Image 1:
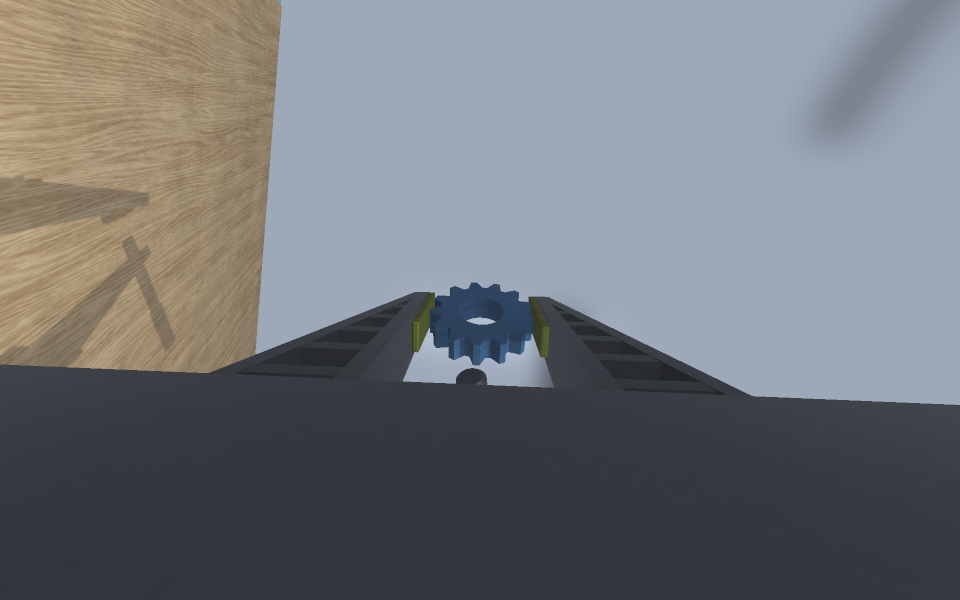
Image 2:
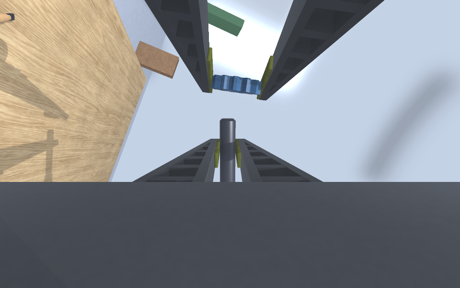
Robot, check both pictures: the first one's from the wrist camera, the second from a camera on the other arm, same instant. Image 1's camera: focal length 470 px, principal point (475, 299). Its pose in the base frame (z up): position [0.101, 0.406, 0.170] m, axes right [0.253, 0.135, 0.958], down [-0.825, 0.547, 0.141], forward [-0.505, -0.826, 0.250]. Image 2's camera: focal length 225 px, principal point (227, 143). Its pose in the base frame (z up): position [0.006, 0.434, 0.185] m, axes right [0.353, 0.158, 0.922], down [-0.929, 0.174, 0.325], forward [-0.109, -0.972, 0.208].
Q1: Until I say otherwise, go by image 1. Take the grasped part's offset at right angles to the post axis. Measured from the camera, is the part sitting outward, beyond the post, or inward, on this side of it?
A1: Outward
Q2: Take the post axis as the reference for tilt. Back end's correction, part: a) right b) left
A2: b
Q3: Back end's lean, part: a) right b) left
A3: a
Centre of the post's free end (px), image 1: (470, 376)
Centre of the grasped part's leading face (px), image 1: (480, 330)
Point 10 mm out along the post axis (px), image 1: (467, 352)
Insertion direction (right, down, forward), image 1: [0.11, 0.82, 0.56]
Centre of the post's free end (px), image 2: (227, 118)
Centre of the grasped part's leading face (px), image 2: (235, 91)
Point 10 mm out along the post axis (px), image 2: (227, 102)
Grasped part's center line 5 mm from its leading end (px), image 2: (236, 83)
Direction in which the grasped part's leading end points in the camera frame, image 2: [-0.13, 0.97, 0.18]
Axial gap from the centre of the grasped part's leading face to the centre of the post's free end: 16.4 mm
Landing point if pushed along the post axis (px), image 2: (235, 118)
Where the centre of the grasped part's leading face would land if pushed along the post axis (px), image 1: (485, 370)
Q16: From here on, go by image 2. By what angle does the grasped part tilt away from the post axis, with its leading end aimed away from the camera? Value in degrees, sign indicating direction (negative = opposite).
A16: 0
